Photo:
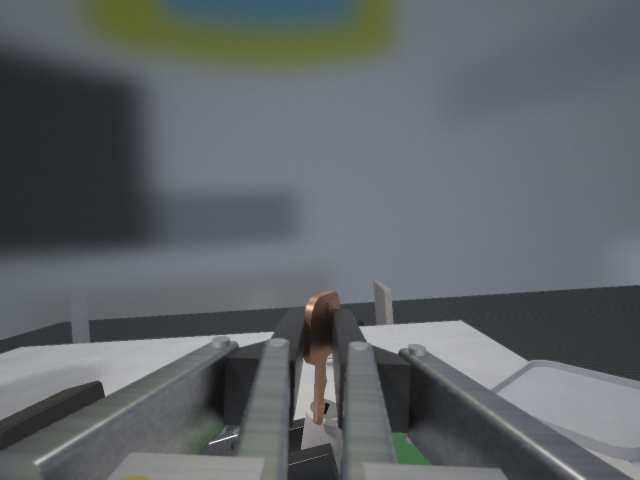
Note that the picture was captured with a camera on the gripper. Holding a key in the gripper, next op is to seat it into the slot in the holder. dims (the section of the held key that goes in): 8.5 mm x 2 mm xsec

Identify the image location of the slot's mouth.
(325, 408)
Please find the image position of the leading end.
(319, 423)
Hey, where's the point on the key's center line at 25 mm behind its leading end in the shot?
(321, 364)
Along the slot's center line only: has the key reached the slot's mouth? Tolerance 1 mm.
Yes
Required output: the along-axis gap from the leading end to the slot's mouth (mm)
0 mm
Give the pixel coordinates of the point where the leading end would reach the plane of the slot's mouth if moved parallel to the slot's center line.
(319, 423)
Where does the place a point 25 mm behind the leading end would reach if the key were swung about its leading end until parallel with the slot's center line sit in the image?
(327, 365)
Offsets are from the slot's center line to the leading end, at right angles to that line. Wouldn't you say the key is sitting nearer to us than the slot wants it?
Yes
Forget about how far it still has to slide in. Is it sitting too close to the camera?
Yes
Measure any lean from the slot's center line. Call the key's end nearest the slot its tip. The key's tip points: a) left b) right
b
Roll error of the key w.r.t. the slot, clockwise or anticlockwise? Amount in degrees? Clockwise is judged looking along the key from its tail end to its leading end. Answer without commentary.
Clockwise, 11.8 degrees
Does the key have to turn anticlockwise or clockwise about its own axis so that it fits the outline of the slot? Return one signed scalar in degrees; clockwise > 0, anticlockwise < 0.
-11.8
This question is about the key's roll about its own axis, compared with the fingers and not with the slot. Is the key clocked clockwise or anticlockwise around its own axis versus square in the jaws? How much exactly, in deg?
Clockwise, 26.5 degrees
